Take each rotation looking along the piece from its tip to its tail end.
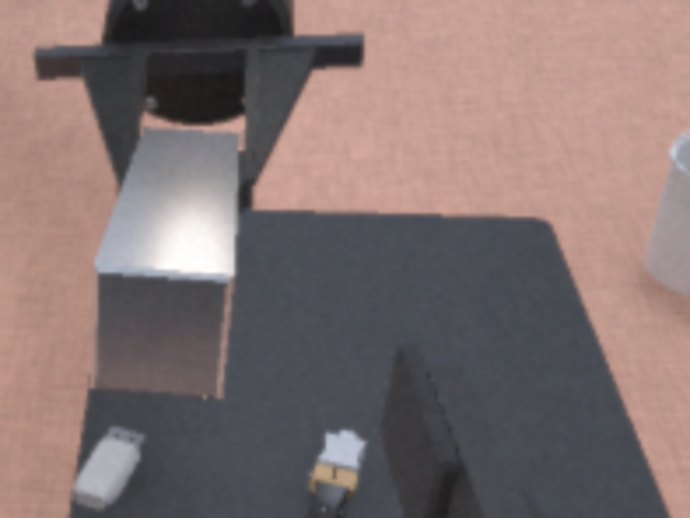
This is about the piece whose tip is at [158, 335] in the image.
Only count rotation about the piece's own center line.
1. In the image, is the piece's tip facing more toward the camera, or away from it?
Toward

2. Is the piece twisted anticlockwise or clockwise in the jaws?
Clockwise
